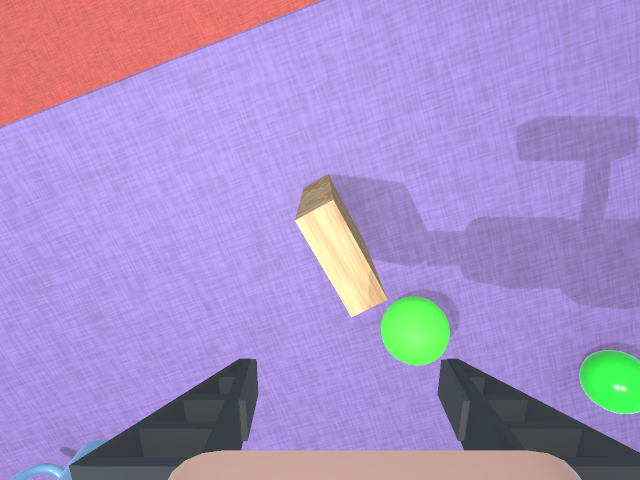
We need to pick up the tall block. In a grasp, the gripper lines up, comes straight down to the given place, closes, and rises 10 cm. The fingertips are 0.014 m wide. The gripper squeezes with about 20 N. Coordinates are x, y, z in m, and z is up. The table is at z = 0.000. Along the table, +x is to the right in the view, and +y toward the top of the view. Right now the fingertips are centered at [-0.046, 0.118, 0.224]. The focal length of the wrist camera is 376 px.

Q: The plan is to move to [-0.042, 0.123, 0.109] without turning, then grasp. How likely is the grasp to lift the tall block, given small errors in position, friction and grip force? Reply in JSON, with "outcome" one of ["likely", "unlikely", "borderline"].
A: {"outcome": "likely"}

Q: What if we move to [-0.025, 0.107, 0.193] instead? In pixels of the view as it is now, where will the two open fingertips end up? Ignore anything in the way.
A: [320, 349] and [463, 350]

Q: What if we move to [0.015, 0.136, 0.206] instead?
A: [431, 303] and [595, 303]

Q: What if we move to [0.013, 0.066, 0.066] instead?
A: [369, 303] and [446, 304]

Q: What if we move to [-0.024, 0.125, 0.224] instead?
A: [324, 358] and [508, 358]

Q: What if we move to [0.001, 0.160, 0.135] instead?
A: [370, 200] and [484, 200]

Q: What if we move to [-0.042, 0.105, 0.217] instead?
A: [274, 394] and [442, 394]

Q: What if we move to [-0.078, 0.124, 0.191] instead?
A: [193, 312] and [339, 312]

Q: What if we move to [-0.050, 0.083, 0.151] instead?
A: [274, 345] and [384, 345]
